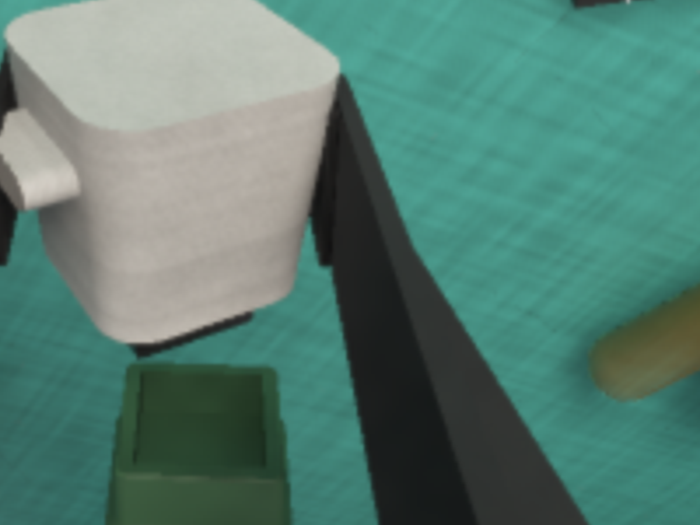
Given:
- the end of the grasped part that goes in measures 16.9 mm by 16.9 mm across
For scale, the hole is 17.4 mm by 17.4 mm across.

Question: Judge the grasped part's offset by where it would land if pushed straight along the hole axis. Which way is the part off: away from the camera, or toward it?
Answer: away
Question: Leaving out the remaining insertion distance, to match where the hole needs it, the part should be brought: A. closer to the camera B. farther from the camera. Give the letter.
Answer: A
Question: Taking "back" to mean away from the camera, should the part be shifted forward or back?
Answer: forward
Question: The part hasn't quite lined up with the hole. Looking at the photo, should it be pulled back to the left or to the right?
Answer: It should be pulled back to the right.
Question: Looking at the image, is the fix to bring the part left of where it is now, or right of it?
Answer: The fix is to bring it right.
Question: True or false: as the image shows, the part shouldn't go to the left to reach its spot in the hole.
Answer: True
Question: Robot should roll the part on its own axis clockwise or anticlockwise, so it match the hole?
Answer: clockwise
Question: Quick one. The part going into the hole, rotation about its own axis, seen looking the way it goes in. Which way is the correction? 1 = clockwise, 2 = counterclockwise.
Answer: 1
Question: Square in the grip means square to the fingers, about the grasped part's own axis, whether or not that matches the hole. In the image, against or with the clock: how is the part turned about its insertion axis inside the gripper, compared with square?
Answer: against the clock
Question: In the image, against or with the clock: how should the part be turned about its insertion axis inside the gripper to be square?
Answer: with the clock
